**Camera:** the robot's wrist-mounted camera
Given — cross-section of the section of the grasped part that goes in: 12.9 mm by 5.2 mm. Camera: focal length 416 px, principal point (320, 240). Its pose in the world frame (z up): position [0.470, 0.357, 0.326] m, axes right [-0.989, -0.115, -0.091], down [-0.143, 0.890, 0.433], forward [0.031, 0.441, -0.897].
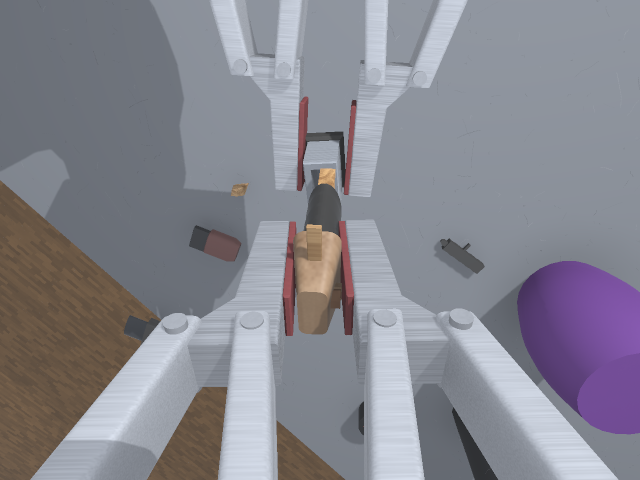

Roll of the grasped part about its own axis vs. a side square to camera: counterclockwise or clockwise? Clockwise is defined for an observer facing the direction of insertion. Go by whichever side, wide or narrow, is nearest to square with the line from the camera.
counterclockwise

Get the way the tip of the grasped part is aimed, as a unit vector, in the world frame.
[0.04, -0.24, -0.97]

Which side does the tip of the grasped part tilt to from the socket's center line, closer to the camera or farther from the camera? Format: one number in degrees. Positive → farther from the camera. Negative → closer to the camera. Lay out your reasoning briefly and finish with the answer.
Tip at (327, 183)
50 mm back along its center line: (316, 285)
If it were straight, that would be at (315, 279)
The difference has a component of 5.9 px farther from the camera
At about 2.78 px/mm, that's 5.9 / 2.78 = 2.1 mm
Its back end leans asin(2.1 / 50) = 2° that way, so its tip points closer to the camera
So: -2

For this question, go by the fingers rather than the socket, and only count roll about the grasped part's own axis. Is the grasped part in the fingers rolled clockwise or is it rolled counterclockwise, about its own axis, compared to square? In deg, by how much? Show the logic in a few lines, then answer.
Across its tip, its midline runs from (321, 183) to (334, 183)
Square in the fingers, that would run from (321, 183) to (334, 183)
So it's rolled about 0°
So: 0 deg

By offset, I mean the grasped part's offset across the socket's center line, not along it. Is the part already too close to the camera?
Yes

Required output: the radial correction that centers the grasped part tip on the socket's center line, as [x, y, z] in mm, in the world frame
[1.9, 2.7, -0.5]

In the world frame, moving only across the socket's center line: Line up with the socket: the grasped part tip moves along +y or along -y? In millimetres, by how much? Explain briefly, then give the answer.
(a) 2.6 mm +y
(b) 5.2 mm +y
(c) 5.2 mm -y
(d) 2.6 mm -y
Move right ≈ -1.9 mm, along [-1.00, 0.01, -0.04]
Move farther from the camera ≈ 2.7 mm, along [0.01, 0.98, -0.20]
y: -1.9 × 0.01 + 2.7 × 0.98 = 2.6 mm
So: a

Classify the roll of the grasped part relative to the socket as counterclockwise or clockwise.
clockwise

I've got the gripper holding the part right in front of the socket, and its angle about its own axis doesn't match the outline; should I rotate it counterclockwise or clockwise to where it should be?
Rotate it 5° counterclockwise.

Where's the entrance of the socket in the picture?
(322, 187)

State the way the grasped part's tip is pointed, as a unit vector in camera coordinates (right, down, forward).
[0.08, -0.64, 0.77]

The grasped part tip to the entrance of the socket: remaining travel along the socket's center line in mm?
1.4 mm

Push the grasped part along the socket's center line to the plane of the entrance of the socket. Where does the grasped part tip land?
(328, 181)
